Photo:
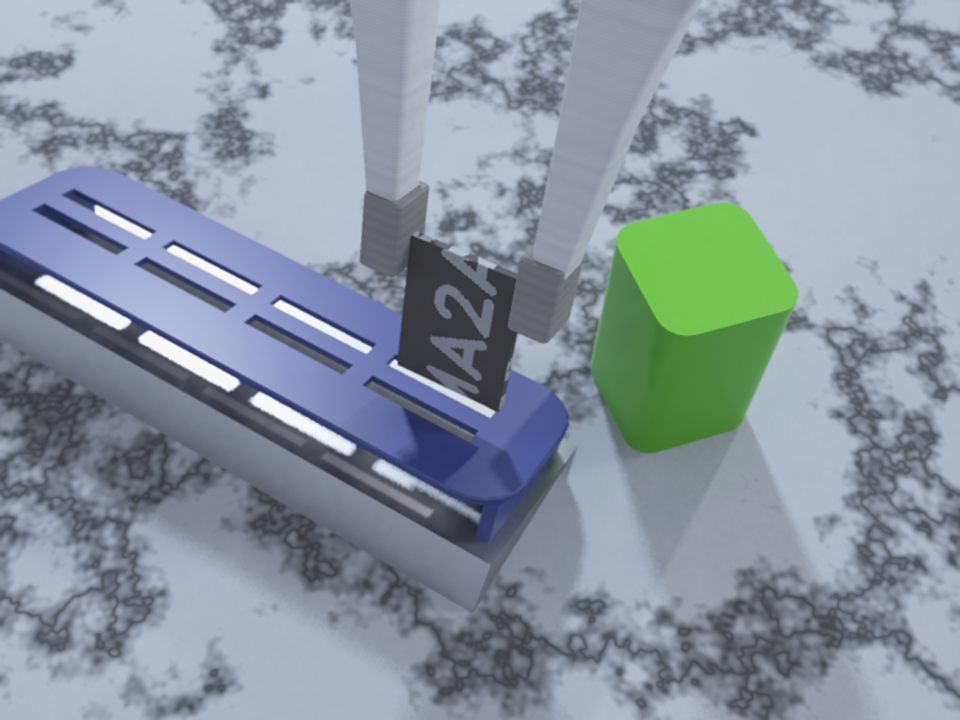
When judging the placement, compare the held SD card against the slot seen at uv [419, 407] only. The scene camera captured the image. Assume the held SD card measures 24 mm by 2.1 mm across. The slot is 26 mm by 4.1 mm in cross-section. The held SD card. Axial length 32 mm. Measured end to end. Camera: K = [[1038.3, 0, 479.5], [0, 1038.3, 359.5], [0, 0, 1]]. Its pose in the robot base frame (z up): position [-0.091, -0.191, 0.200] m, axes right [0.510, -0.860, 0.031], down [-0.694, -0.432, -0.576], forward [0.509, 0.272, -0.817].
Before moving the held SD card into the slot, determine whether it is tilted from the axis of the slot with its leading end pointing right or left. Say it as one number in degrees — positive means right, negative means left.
2

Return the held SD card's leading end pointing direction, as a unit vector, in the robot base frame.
[-0.28, -0.05, -0.96]

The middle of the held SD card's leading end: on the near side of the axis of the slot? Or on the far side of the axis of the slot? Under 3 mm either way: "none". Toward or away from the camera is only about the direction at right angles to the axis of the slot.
none

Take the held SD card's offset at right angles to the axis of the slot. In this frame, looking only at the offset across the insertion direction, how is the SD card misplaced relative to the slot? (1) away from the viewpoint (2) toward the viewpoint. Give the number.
1

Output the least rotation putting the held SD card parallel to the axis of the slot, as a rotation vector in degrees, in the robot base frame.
[3, 0, -1]

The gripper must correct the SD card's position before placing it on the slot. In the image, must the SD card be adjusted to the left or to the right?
To the left

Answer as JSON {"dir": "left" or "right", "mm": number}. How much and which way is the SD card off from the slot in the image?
{"dir": "right", "mm": 5.0}

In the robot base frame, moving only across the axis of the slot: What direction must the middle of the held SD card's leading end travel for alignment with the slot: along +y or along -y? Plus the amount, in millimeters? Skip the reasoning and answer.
+y, 3.9 mm

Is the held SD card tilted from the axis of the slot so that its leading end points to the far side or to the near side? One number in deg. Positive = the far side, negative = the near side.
-1

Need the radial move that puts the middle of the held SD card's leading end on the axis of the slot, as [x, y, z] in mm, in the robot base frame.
[-3.5, 3.9, 1.0]

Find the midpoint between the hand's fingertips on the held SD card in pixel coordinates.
x=463, y=290

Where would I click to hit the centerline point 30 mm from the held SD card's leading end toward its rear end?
x=467, y=264

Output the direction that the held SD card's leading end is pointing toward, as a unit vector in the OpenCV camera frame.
[-0.13, 0.77, 0.63]

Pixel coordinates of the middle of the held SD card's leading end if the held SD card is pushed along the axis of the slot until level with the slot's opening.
x=444, y=406

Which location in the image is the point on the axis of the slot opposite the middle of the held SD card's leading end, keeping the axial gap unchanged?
x=423, y=387
